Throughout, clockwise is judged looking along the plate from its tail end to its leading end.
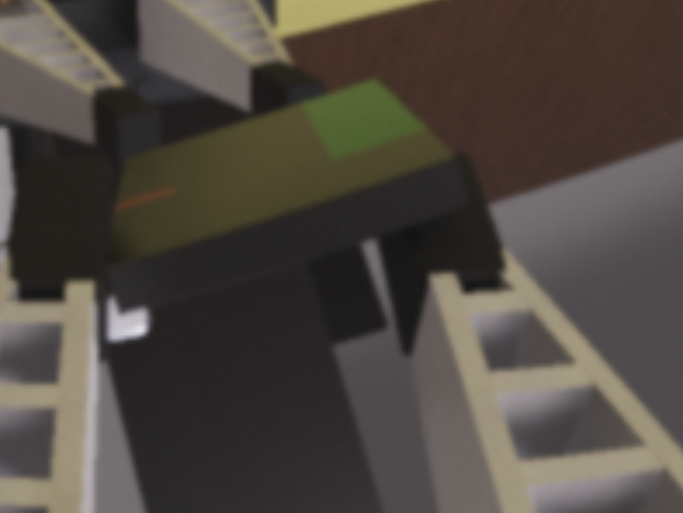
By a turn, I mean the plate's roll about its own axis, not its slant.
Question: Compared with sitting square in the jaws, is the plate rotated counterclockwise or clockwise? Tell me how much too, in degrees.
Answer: 18 degrees counterclockwise

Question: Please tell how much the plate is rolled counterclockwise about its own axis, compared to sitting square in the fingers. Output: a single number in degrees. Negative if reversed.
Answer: 18
